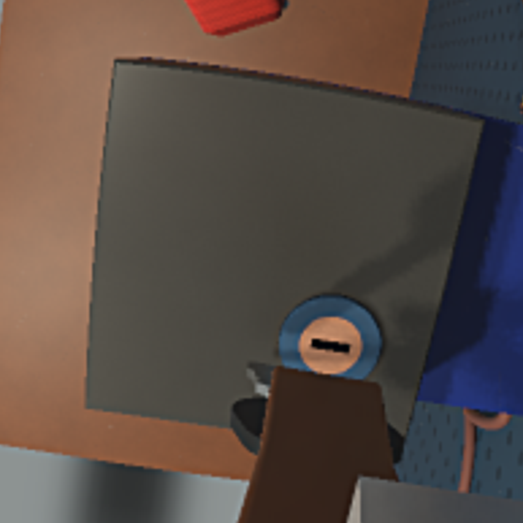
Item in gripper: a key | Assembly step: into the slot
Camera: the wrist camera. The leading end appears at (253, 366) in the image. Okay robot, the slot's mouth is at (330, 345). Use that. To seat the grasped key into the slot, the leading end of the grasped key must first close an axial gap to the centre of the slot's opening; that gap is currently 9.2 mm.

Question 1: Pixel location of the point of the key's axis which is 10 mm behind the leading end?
(265, 378)
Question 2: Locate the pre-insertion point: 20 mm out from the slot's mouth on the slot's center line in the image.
(336, 381)
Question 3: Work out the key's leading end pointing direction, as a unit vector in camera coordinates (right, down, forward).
[-0.32, -0.30, 0.90]
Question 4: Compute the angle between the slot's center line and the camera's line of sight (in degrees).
23
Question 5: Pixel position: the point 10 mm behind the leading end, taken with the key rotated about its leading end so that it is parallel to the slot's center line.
(252, 385)
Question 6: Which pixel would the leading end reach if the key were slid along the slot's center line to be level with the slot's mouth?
(255, 350)
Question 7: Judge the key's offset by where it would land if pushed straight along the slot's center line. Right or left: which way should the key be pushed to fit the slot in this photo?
It should be pushed to the right.
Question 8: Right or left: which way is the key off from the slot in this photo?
It's off to the left.
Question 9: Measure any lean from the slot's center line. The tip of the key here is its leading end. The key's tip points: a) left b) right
a
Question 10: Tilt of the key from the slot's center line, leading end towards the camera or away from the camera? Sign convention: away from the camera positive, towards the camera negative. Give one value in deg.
8
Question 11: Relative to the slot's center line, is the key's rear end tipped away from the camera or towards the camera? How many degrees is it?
8° towards
